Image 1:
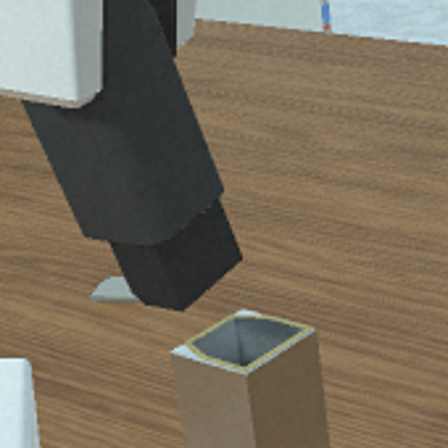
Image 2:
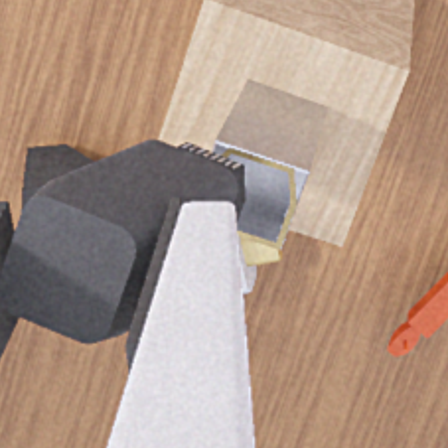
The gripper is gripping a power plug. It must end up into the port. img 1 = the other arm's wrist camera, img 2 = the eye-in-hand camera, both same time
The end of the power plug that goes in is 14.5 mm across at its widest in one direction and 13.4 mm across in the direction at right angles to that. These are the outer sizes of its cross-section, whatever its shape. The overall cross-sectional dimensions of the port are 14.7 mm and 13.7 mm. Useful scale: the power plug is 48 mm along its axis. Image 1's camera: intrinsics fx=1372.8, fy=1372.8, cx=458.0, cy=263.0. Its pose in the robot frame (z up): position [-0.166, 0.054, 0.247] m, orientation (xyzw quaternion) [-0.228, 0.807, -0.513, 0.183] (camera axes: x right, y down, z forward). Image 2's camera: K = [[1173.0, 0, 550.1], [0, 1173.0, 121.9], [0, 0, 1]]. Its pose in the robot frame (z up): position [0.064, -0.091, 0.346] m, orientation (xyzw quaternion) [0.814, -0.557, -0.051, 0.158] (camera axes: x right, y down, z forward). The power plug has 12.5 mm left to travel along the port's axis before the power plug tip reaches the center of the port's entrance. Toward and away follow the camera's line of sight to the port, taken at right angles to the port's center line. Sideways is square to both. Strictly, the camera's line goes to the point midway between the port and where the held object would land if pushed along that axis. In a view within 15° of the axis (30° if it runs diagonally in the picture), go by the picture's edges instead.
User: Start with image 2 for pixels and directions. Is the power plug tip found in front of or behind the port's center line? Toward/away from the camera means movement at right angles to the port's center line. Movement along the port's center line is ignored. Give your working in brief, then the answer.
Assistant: Image 2: tip at (203, 189), port at (248, 197)
Image 1: tip at (183, 280), port at (243, 338)
Let g be the gap along the axis, d the offset away from image 2's camera, and s the offset to the right in image 2
s ≈ -7.4 mm
In image 2 it looks 1.4 mm out along the axis: 0.4 g + 0.92 d + 0.04 s = 1.4
In image 1 it looks 10.3 mm out along the axis: 0.9 g - 0.34 d + 0.28 s = 10.3
Solving: g = 12.4 mm, d = -3.6 mm
Answer: In front

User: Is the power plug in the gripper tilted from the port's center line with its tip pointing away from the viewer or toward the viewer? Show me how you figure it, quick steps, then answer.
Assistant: Tip at (203, 189)
30 mm back along its center line: (126, 235)
If it were straight, that would be at (163, 267)
The difference has a component of 13.7 px toward the viewer
At about 6.44 px/mm, that's 13.7 / 6.44 = 2.1 mm
Its rear end leans asin(2.1 / 30) = 4° that way, so its tip points away from the viewer
Answer: Away
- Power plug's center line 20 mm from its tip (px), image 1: (136, 170)
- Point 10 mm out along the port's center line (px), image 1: (236, 282)
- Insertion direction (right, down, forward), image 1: [0.06, 0.91, 0.41]
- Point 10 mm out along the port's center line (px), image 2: (239, 219)
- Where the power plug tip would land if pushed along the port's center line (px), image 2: (216, 163)
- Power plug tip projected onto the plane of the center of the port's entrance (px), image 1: (194, 351)

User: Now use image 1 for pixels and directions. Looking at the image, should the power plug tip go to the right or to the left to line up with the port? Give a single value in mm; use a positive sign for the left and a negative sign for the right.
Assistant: -8.0

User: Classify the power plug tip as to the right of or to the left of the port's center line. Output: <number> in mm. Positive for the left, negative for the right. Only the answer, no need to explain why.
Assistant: 8.0
